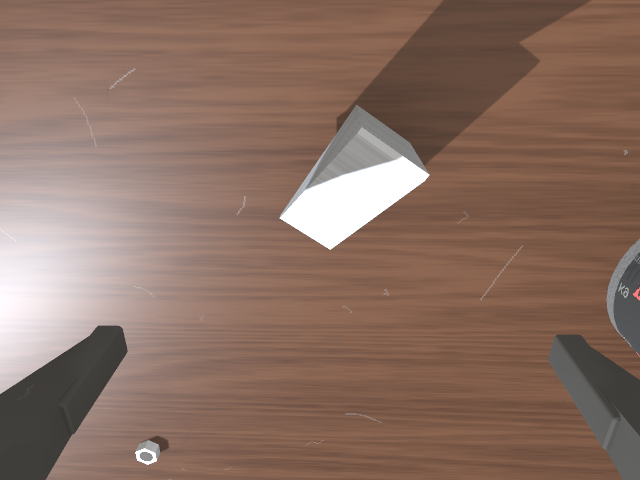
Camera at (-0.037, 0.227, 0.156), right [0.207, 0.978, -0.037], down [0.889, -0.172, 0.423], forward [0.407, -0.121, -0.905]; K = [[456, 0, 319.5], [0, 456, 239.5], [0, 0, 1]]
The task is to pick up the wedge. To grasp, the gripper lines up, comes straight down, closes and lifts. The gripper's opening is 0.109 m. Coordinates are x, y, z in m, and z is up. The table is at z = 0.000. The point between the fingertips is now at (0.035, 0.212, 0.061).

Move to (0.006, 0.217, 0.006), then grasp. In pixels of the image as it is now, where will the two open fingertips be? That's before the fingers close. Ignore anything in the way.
(175, 167) and (496, 170)

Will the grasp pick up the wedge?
Yes.

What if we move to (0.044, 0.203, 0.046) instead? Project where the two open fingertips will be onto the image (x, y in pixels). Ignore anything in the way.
(130, 334) and (497, 342)

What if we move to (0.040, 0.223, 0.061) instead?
(171, 345) and (595, 354)
